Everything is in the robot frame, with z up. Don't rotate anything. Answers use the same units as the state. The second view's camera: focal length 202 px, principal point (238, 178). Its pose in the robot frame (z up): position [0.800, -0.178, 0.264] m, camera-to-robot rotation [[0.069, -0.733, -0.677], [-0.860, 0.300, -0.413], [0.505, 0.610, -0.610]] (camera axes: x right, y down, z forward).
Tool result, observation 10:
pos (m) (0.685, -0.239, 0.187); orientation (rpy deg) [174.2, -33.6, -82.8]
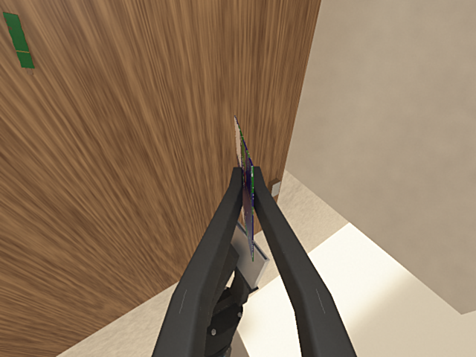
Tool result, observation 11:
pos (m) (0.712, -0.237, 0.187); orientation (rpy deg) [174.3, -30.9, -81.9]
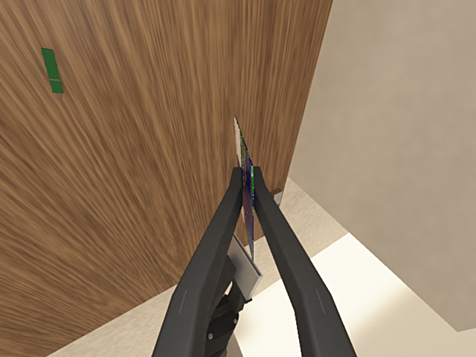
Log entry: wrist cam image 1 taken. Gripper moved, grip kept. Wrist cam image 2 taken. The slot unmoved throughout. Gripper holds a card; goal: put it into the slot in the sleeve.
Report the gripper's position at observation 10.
(0.685, -0.239, 0.187)
